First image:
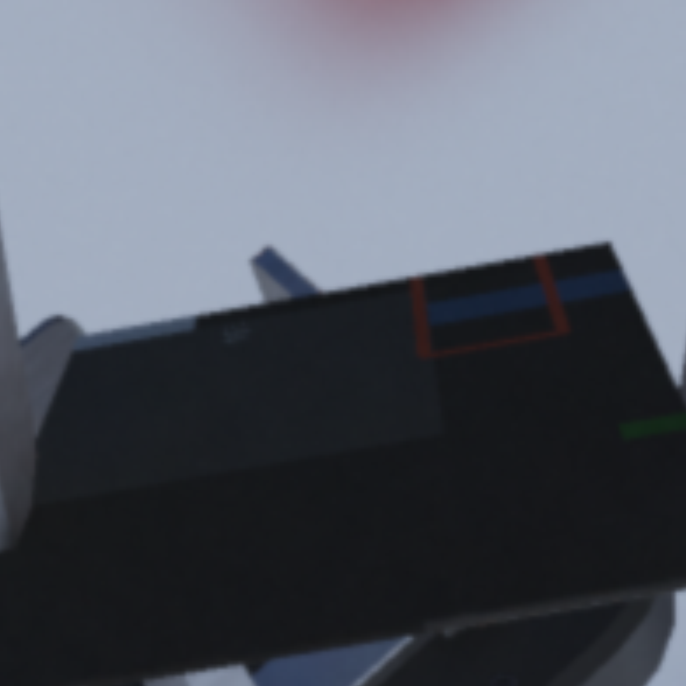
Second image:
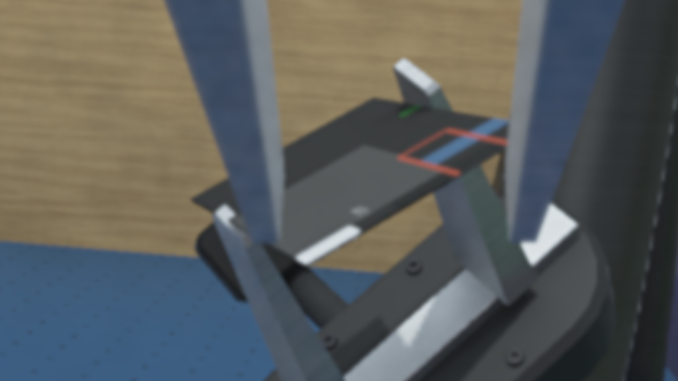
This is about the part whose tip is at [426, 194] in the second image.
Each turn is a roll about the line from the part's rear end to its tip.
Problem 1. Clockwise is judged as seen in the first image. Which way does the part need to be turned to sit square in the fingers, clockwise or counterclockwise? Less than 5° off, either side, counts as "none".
clockwise
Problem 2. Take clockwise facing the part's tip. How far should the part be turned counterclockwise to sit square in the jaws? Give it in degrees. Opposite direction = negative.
10
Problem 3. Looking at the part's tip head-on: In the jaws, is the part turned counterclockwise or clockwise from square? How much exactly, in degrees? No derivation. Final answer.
clockwise, 10°
